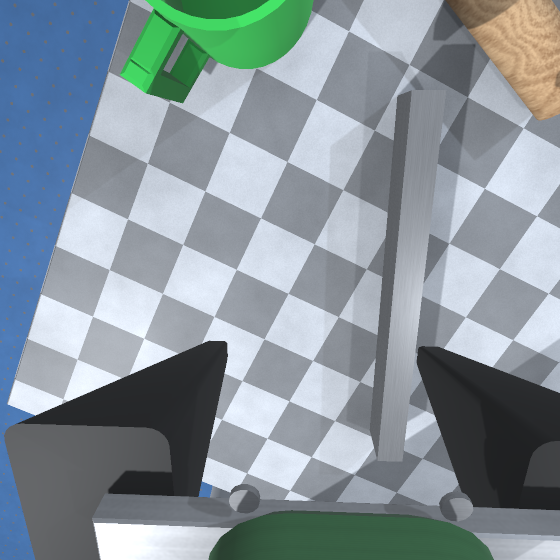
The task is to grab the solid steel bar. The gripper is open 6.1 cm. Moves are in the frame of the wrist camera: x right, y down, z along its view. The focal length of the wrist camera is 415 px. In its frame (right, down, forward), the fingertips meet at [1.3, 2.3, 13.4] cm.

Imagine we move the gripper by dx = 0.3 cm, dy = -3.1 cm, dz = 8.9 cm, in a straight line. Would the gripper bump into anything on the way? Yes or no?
No

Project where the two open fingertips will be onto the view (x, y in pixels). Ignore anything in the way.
[254, 263] and [368, 266]

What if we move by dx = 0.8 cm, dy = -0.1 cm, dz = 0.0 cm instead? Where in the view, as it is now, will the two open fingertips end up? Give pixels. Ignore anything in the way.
[251, 346] and [441, 351]

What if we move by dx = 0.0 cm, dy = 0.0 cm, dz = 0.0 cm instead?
[227, 349] and [417, 354]

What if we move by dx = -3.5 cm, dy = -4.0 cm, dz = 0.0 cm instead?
[118, 227] and [306, 231]

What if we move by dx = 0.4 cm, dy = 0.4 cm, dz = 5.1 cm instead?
[250, 340] and [387, 344]
